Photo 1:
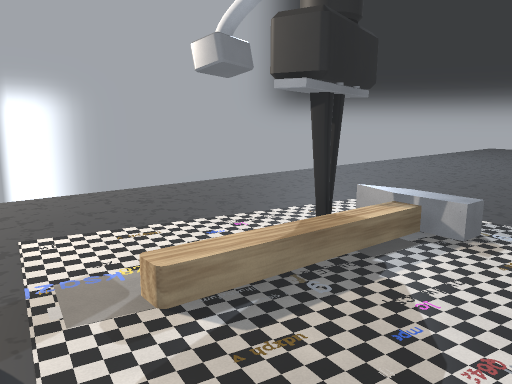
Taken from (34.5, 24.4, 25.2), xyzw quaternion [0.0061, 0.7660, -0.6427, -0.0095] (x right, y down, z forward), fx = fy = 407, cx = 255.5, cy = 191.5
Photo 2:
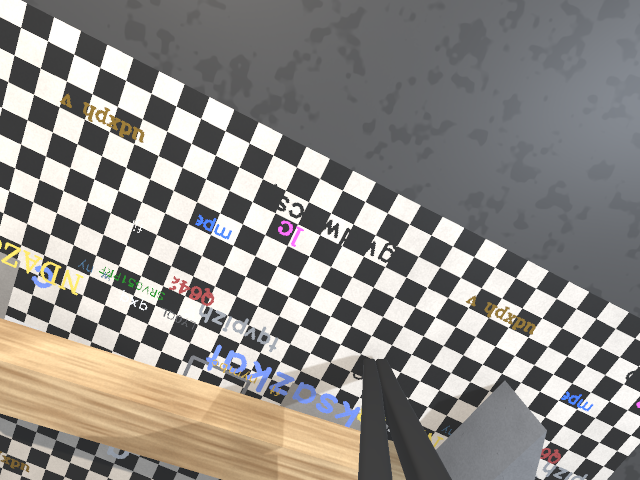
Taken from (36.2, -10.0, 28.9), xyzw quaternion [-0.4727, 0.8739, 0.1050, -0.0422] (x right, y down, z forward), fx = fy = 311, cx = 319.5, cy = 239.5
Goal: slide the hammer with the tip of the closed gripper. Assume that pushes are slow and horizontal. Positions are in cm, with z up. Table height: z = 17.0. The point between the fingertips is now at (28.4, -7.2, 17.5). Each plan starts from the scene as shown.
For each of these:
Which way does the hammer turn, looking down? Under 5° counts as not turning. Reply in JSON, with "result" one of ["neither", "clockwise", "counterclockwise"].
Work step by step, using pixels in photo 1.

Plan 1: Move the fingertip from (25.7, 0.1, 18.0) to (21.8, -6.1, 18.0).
Center of mass: (409, 213)
Path: (388, 238) to (410, 215)
The line of the push goes through the center of mass.
The fingertip meets that side 69° from head-on, so it slides along it, and the force ends up left of the center of mass.
That turns it clockwise.
Answer: {"result": "clockwise"}

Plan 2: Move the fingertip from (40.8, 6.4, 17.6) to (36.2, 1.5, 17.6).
Center of mass: (409, 213)
Path: (111, 285) to (218, 251)
Looking along the push, its line passes 5.4 cm left of the center of mass.
The fingertip meets that side 85° from head-on, so it slides along it, and the force ends up near the center of mass.
Answer: {"result": "neither"}

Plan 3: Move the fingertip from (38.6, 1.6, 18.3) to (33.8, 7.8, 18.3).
Center of mass: (409, 213)
Path: (176, 240) to (263, 282)
Looking along the push, its line passes 17.6 cm right of the center of mass.
Pushing on the right turns it counterclockwise.
Answer: {"result": "counterclockwise"}
